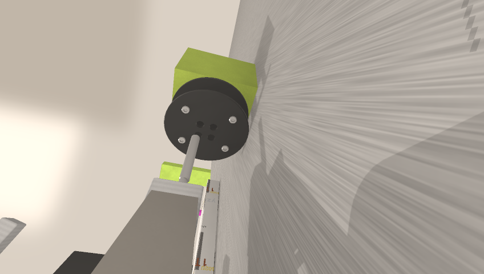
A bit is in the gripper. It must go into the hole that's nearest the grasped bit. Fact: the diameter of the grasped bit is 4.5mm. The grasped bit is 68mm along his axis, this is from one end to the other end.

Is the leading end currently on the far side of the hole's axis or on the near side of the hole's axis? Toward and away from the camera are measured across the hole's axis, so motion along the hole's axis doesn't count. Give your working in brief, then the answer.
Leading end at (195, 137), hole at (200, 124)
Gap along the axis ≈ 15.3 mm
Pushed straight in, it lands at (199, 121)
Its miss has a component of 2.6 px to the near side
Scale that way ≈ 1.39 px/mm
Offset = 2.6 / 1.39 = 1.9 mm
So: Near side
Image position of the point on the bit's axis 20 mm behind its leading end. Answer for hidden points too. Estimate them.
(188, 163)
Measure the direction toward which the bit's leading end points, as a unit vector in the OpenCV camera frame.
[0.01, -0.60, 0.80]
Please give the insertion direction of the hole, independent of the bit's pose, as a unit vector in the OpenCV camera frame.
[0.01, -0.60, 0.80]
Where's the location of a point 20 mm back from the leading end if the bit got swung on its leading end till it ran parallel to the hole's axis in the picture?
(188, 163)
